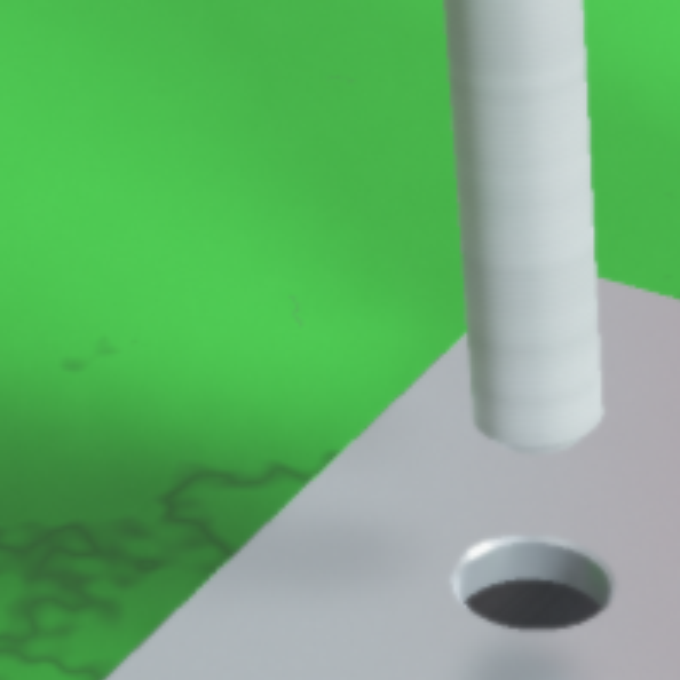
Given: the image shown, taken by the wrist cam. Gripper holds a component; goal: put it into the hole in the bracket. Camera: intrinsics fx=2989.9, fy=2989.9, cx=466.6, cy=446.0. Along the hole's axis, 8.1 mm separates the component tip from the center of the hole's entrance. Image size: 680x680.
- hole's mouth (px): (534, 581)
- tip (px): (538, 433)
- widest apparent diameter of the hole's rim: 154 px
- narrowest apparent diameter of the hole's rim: 89 px
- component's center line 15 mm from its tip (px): (523, 181)
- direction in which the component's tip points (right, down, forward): [0.06, 0.88, 0.48]
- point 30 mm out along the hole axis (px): (556, 93)
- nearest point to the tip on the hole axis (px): (539, 460)
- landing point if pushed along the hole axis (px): (533, 554)

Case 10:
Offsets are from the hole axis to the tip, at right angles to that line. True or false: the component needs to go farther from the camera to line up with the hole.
False

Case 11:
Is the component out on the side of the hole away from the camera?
Yes

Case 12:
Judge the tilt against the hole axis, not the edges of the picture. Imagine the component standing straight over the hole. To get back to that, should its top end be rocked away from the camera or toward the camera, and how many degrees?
Toward the camera, 4 degrees.
